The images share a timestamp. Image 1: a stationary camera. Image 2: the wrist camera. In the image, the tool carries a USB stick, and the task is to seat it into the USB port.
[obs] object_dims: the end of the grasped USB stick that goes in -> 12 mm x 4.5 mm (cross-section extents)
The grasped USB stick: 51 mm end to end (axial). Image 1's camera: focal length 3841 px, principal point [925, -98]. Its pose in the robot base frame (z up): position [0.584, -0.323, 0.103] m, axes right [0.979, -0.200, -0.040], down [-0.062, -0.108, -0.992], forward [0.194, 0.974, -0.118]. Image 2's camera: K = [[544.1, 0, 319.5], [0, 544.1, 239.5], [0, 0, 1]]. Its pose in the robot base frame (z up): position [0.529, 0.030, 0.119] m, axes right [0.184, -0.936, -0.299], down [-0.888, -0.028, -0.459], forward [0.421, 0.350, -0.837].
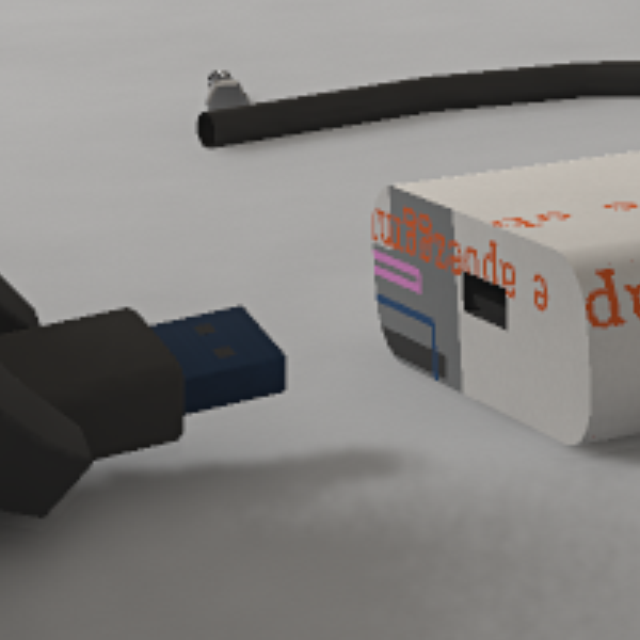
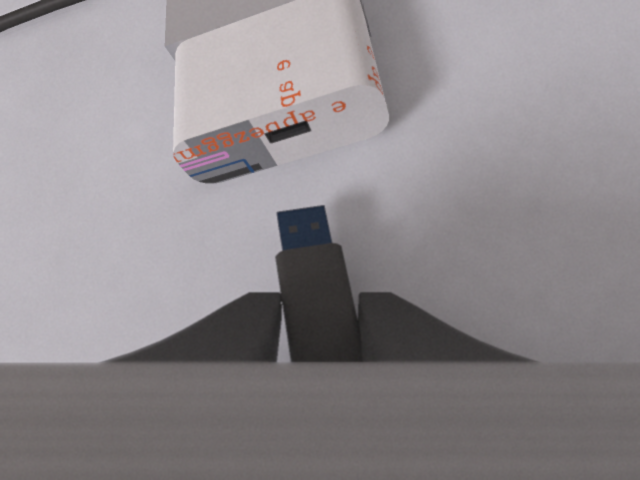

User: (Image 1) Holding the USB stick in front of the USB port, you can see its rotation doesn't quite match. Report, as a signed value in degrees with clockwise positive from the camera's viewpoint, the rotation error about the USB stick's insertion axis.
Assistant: +17 degrees
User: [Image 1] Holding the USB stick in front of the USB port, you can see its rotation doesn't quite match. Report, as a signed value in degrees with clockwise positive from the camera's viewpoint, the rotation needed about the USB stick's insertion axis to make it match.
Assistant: -17 degrees
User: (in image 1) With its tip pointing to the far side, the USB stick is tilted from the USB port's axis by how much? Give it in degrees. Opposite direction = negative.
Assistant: 1
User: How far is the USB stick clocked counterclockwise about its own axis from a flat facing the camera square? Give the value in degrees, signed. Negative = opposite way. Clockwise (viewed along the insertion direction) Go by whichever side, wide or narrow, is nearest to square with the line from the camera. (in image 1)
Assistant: -32
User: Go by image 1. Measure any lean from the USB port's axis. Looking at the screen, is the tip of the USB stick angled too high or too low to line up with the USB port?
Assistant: Too high
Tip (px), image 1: [264, 347]
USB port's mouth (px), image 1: [484, 300]
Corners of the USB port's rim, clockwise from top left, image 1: [461, 269], [505, 288], [508, 331], [463, 311]
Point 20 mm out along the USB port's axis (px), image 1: [311, 327]
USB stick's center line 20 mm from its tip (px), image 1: [84, 388]
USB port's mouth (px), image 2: [288, 132]
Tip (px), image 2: [300, 212]
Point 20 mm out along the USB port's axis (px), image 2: [295, 192]
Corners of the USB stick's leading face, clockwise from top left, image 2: [276, 211], [324, 204], [324, 213], [277, 220]
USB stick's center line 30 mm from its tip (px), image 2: [321, 326]
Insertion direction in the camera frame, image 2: [-0.12, -0.85, 0.51]
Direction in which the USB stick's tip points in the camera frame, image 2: [-0.17, -0.87, 0.47]
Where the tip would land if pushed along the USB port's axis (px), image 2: [291, 134]
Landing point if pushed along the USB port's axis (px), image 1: [486, 313]
